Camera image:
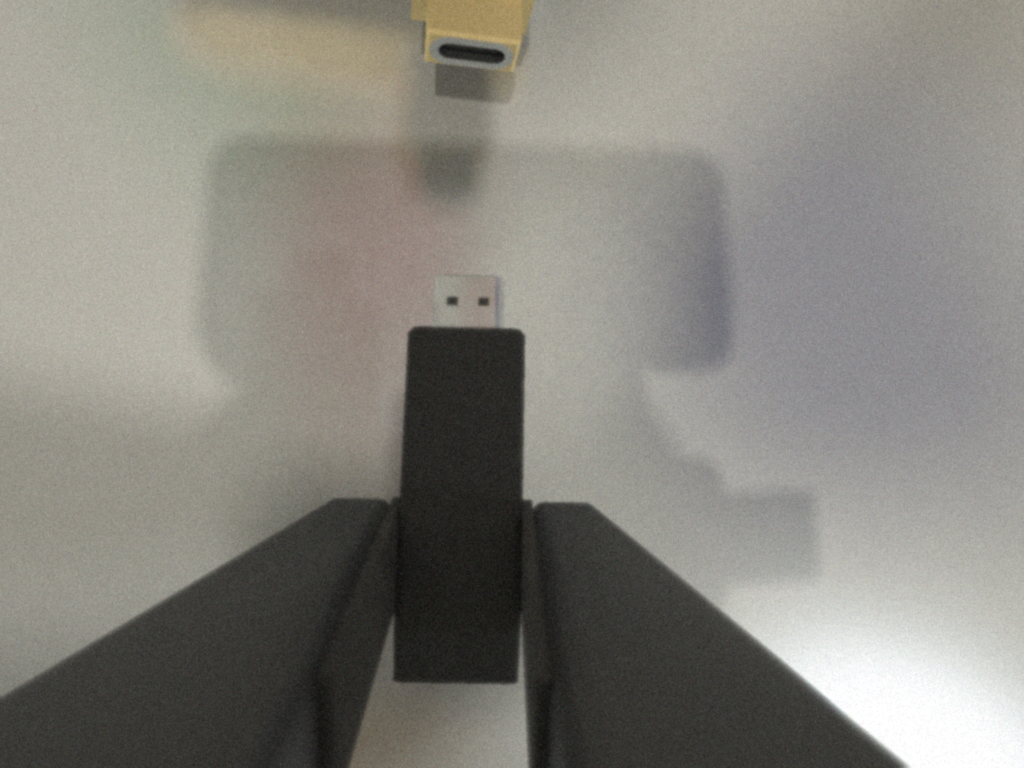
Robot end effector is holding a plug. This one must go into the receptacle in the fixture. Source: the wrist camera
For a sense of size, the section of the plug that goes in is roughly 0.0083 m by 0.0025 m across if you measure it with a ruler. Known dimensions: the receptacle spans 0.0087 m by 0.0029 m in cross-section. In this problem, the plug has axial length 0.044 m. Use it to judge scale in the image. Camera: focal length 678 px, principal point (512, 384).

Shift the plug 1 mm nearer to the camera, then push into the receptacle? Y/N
No. That move goes the wrong way. Roll the plug 8.8° clockwise, as seen from its rear end. Move the plug 1 mm further from the camera. Then guide it straight in.
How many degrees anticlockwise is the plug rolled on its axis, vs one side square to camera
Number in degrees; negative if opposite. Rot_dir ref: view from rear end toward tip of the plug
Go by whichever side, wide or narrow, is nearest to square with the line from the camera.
2.9
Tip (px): (469, 277)
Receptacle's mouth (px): (471, 53)
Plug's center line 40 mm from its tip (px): (458, 631)
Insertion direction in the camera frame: [0.01, -0.98, 0.20]
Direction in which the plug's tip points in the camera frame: [0.02, -0.98, 0.19]
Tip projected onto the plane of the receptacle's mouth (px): (474, 49)
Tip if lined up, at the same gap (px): (466, 280)
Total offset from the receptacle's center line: 1 mm
